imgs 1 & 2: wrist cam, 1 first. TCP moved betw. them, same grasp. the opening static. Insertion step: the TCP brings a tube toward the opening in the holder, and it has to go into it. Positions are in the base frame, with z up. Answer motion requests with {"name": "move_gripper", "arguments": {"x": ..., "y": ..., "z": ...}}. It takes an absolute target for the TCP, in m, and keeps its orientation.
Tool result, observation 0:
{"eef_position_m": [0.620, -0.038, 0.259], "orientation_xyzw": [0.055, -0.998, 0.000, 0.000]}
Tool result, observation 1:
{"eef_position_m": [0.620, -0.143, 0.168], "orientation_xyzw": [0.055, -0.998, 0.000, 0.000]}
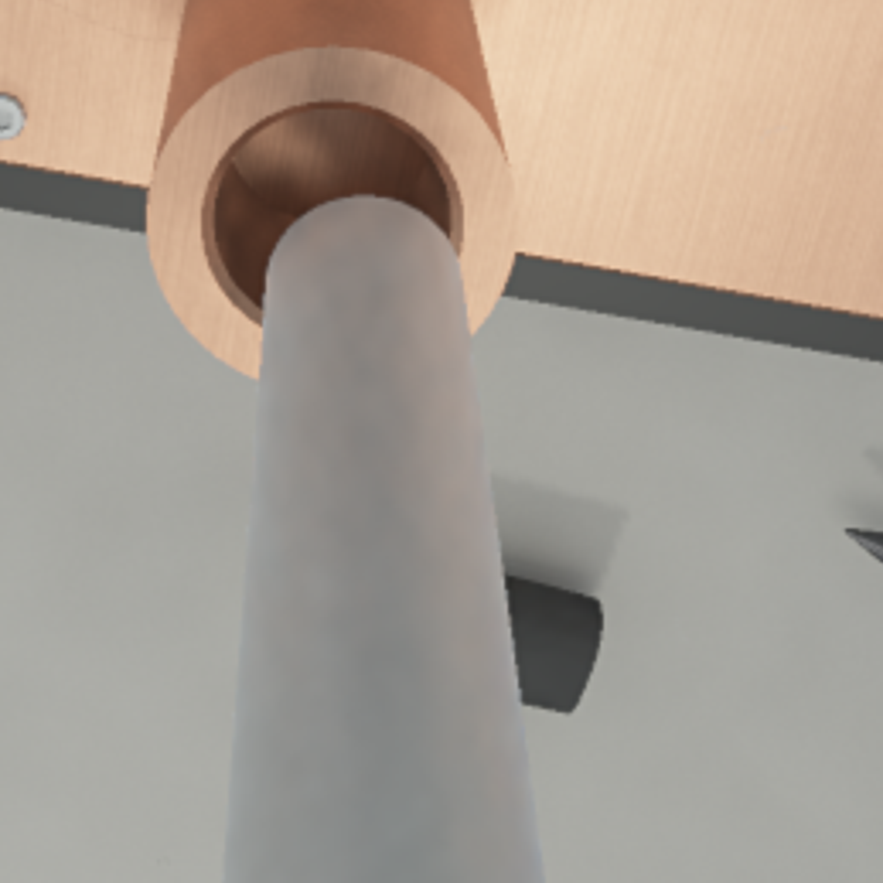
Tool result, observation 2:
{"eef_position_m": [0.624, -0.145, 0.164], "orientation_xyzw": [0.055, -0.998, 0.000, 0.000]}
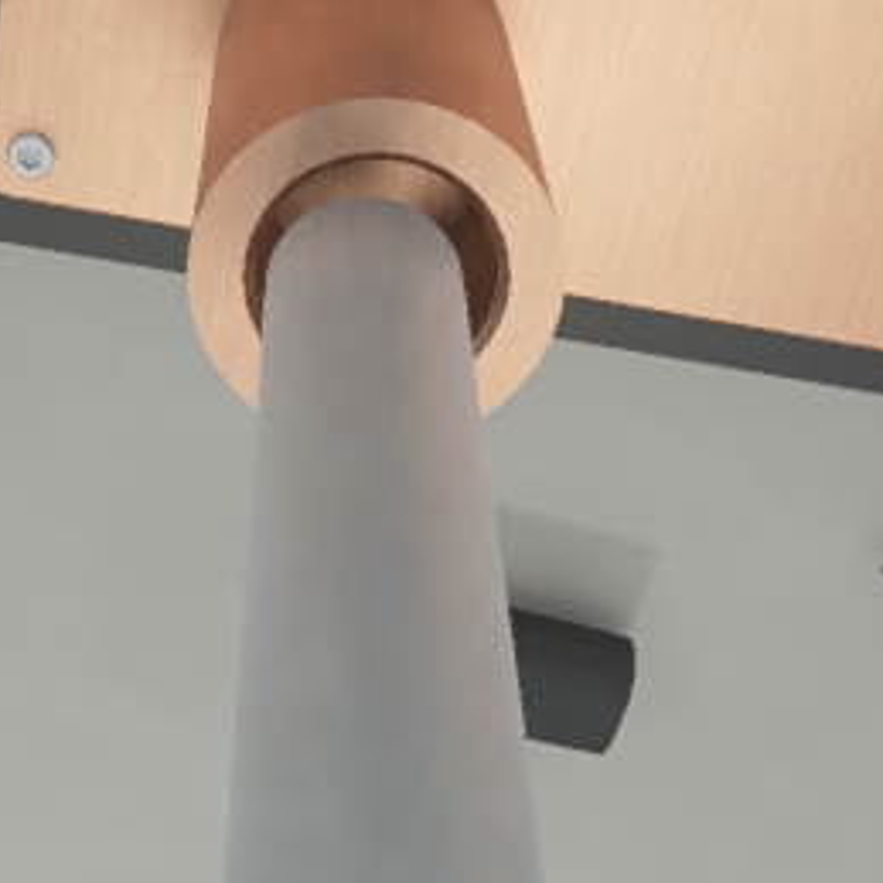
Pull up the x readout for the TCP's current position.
0.624
